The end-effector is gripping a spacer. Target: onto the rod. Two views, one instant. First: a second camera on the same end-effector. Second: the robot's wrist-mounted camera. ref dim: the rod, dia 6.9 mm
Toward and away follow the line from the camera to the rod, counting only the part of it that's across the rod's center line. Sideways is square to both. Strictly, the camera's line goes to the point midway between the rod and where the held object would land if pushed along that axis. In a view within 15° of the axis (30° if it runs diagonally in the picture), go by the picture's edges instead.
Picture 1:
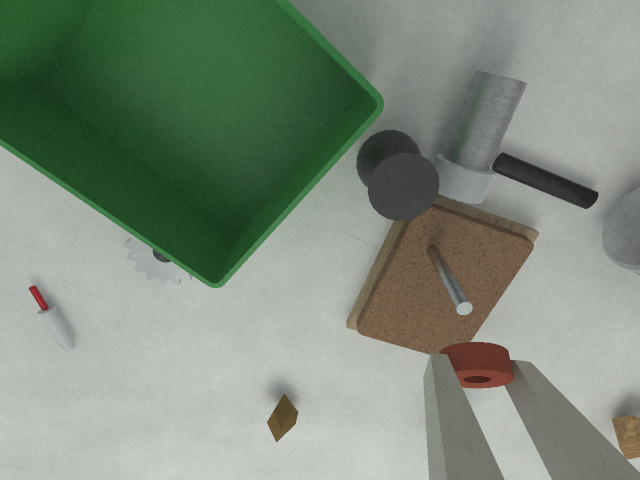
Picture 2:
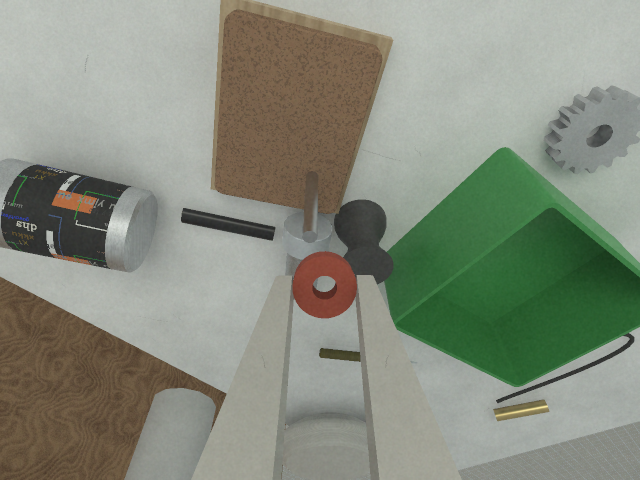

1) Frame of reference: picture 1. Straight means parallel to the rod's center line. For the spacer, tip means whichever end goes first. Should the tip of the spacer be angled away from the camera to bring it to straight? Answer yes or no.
yes
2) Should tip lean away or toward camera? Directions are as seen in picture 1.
away
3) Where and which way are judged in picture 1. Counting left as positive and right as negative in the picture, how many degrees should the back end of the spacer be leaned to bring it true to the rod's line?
-18°
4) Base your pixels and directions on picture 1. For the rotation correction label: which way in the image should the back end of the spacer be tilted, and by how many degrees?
Right, 18°
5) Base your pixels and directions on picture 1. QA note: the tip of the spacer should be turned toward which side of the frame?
Left
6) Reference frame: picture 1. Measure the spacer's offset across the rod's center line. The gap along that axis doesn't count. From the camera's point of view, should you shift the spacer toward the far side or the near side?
The far side
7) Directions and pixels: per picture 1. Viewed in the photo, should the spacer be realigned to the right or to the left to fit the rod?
Right
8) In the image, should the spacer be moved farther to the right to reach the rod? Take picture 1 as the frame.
Yes
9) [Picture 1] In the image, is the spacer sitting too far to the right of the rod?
No
